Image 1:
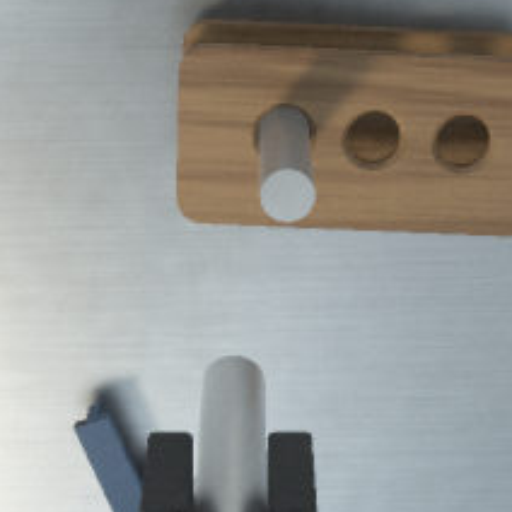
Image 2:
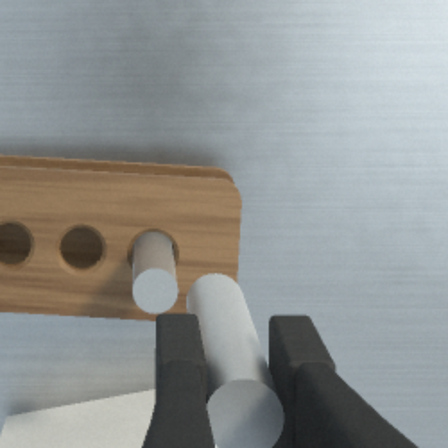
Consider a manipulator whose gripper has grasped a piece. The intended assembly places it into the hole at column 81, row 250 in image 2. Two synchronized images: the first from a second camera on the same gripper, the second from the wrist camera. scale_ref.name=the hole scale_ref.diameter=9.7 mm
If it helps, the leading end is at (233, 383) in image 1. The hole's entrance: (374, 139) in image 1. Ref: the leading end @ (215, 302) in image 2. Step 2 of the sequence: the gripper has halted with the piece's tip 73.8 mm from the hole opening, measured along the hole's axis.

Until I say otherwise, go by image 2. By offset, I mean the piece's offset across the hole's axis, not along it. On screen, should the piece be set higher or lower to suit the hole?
lower
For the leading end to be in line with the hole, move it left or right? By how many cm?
left, 2.43 cm
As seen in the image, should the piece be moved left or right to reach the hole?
Left
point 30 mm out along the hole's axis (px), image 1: (387, 201)
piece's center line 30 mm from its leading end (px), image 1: (230, 499)
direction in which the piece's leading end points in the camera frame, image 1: [0.00, -0.55, 0.83]
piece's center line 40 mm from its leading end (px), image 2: (239, 400)
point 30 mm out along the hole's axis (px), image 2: (72, 286)
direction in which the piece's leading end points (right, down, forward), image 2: [0.01, 0.00, 1.00]
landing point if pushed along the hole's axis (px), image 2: (191, 207)
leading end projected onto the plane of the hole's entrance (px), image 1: (237, 192)
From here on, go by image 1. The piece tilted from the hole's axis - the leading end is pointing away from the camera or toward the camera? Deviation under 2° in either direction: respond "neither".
neither
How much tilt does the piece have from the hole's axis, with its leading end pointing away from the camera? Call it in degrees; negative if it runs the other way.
0
